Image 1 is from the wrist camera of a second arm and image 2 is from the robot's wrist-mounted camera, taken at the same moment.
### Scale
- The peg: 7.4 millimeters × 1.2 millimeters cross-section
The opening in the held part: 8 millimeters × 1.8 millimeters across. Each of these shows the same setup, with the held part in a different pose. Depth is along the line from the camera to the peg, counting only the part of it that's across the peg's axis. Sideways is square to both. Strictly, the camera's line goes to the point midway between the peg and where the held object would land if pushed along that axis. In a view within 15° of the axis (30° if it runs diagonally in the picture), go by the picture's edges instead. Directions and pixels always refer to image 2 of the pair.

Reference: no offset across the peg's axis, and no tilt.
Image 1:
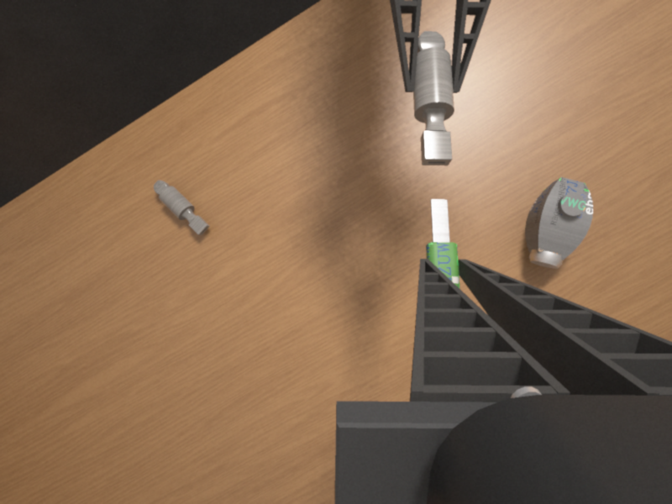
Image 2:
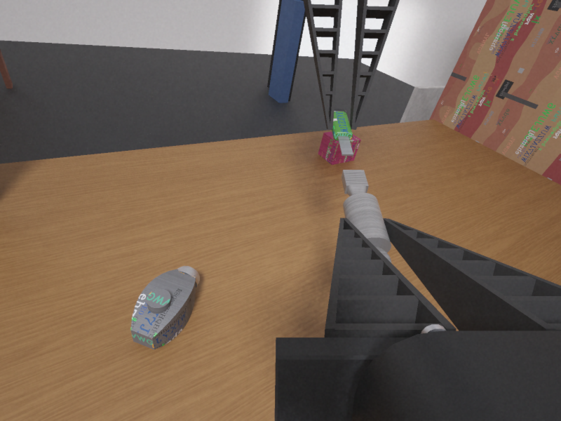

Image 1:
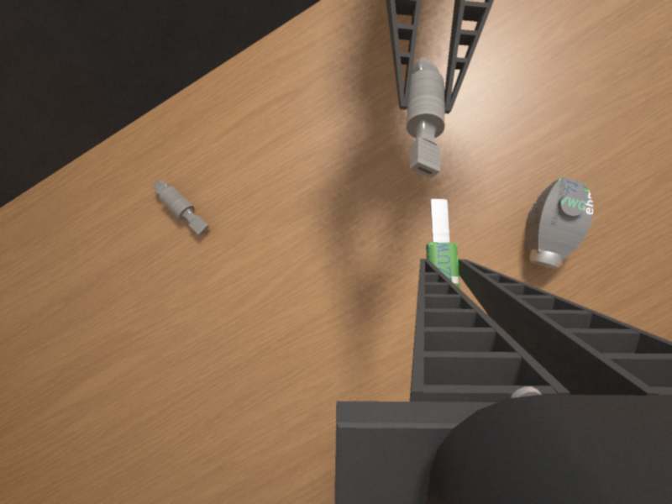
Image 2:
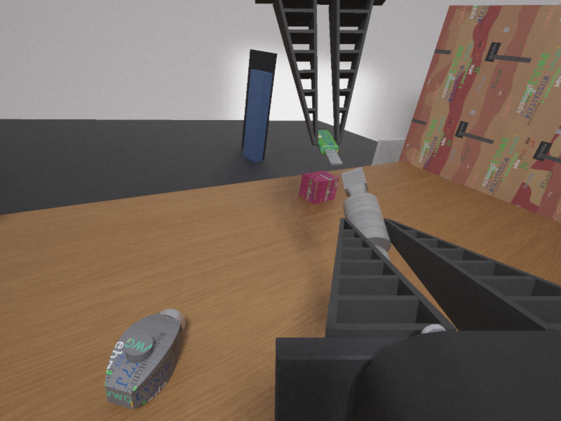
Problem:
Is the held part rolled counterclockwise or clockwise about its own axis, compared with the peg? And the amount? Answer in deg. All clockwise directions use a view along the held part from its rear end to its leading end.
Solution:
25° counterclockwise
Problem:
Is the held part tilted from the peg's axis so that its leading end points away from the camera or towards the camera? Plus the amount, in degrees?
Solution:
6° towards
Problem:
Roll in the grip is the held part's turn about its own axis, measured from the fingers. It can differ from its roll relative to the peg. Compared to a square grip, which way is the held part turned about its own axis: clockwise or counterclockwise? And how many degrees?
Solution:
25° counterclockwise
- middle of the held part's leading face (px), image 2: [352, 173]
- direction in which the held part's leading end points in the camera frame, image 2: [-0.01, -0.73, 0.68]

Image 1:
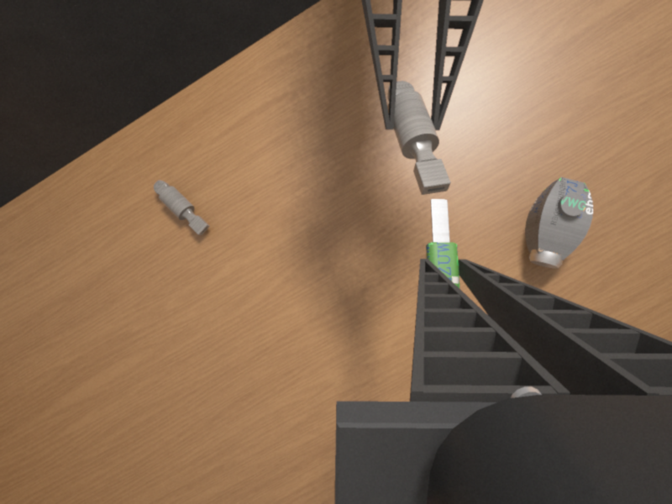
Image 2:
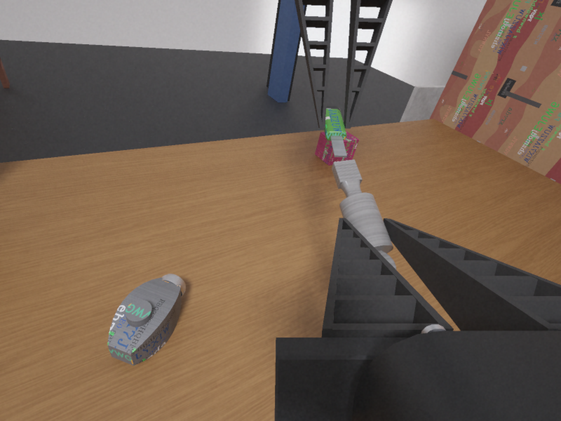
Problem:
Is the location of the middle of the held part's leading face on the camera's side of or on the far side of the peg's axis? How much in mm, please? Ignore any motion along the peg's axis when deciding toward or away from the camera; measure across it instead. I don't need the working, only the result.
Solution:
1.2 mm to the far side
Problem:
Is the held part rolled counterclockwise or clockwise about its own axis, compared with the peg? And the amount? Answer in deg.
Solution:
0°
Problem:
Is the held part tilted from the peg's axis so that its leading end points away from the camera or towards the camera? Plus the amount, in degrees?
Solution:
16° towards
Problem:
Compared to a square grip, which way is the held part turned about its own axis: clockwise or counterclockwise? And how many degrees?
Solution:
1° clockwise
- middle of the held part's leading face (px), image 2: [342, 164]
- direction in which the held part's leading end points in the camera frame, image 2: [-0.19, -0.86, 0.48]

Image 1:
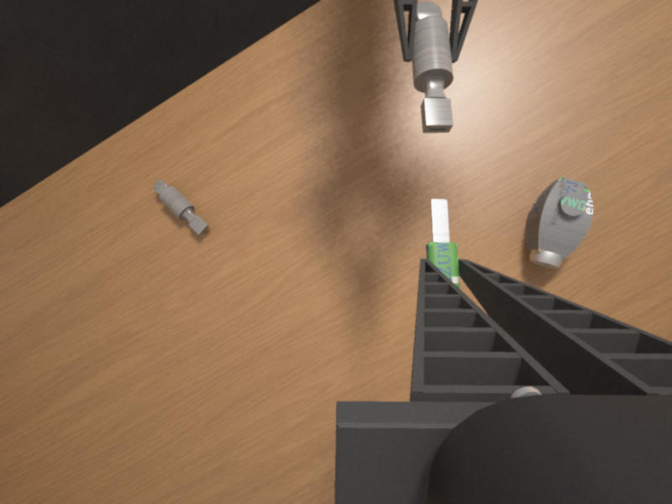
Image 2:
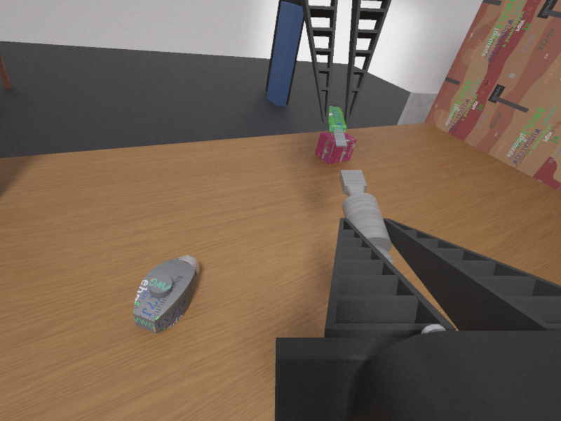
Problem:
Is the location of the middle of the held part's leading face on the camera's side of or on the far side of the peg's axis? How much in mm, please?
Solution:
3.2 mm to the camera's side
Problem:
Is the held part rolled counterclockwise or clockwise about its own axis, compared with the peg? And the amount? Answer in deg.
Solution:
1° counterclockwise
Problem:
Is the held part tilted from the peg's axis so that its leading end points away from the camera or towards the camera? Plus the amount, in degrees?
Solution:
1° towards
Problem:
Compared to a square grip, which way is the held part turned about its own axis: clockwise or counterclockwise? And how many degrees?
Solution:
0°
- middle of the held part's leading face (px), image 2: [350, 174]
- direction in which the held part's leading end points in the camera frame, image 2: [-0.04, -0.73, 0.69]

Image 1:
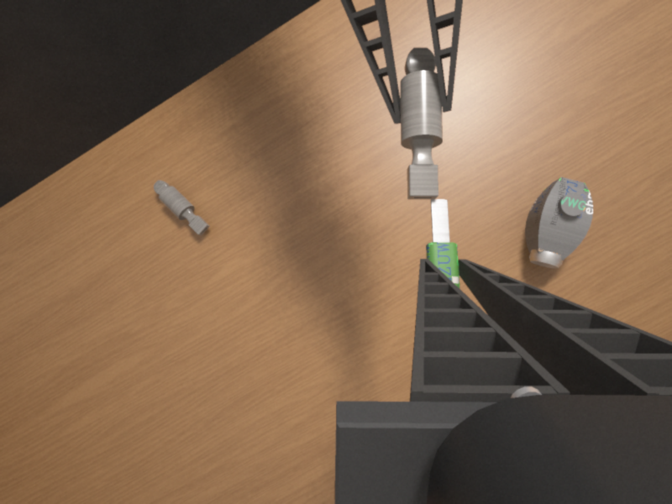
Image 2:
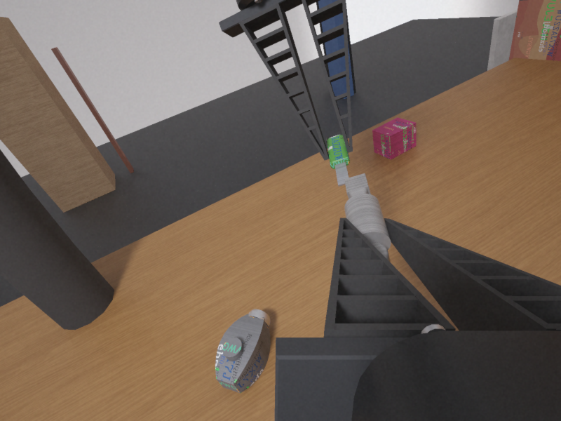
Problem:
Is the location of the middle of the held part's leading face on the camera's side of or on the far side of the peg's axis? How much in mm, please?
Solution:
1.8 mm to the camera's side
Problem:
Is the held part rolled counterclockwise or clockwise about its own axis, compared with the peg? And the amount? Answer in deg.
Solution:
1° clockwise
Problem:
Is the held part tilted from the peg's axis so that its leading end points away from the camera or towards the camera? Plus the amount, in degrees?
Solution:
7° away
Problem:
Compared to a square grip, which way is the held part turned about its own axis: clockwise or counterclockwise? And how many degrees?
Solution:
23° counterclockwise
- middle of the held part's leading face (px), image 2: [355, 180]
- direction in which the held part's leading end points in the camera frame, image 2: [0.05, -0.64, 0.77]
